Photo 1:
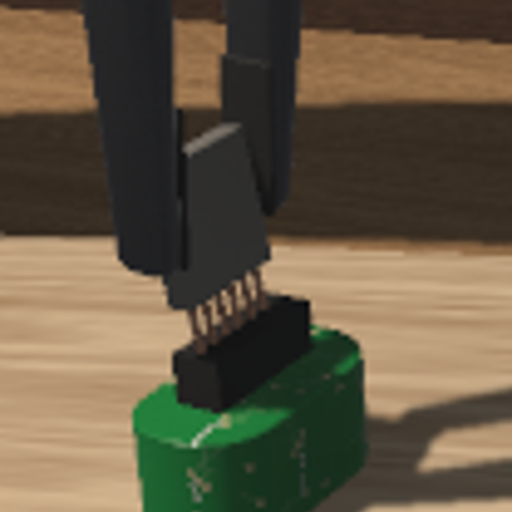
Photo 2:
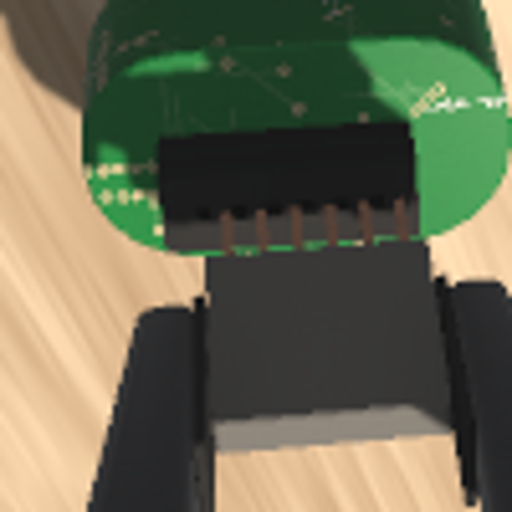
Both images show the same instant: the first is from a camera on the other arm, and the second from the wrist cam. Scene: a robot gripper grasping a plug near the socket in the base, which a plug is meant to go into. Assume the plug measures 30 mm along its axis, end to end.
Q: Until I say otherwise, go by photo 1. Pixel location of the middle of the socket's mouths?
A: (242, 326)
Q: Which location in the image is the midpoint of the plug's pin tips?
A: (233, 330)
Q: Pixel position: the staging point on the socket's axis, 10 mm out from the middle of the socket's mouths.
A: (237, 268)
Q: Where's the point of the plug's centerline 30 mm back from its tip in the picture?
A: (190, 148)
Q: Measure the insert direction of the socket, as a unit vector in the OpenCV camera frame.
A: [0.08, 0.89, 0.44]
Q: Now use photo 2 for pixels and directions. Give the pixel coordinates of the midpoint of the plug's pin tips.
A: (312, 209)
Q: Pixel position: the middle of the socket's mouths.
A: (290, 208)
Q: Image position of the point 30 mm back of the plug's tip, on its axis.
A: (333, 429)
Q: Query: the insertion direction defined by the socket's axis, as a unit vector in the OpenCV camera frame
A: [-0.09, -0.65, 0.75]
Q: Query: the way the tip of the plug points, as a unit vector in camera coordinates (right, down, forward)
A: [-0.09, -0.77, 0.63]
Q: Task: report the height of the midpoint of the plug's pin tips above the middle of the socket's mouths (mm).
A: 0.3 mm
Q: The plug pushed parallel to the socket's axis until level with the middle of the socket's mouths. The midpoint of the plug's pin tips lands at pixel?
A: (312, 208)
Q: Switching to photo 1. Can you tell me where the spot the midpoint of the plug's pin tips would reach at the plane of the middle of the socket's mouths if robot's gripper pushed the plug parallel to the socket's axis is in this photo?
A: (233, 331)
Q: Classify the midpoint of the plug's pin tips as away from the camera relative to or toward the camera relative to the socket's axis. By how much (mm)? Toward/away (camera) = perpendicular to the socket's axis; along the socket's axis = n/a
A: Toward, 1.7 mm
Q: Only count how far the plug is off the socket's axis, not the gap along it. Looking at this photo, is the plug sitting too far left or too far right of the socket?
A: It's sitting too far left.
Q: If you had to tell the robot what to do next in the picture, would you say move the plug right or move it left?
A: I'd say move it right.
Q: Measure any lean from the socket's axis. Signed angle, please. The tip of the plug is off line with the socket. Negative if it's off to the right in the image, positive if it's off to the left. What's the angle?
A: -8°
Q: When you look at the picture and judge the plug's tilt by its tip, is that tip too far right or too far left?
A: The tip is too far right.
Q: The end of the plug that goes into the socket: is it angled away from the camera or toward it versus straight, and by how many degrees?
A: Toward the camera, 6°
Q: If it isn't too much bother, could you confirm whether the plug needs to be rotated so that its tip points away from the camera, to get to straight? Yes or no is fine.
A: Yes
